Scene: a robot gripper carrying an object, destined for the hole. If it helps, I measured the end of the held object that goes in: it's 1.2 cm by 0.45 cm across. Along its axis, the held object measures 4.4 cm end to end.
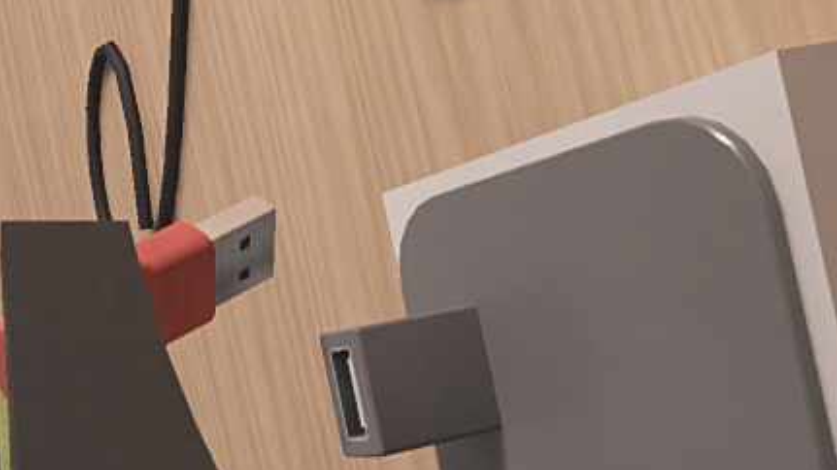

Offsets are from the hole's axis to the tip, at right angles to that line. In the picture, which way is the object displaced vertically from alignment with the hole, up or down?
Up

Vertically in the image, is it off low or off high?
High

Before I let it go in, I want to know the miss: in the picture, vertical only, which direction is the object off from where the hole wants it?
Up

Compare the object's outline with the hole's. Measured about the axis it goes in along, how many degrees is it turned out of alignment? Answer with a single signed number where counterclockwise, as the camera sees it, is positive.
-40.3 degrees

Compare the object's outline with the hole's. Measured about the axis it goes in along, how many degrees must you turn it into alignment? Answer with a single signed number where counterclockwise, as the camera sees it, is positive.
+40.3 degrees

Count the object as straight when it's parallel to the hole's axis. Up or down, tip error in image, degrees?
Up 15.5°

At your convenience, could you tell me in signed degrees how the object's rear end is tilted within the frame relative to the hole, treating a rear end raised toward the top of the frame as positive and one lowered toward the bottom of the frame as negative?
-15.5°

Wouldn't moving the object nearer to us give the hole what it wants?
Yes

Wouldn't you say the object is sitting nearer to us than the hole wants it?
No

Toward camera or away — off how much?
6.3 mm away from the camera.

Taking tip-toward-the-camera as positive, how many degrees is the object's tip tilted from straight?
-5.2 degrees

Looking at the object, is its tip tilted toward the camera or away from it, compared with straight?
away

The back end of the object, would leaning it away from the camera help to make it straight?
Yes
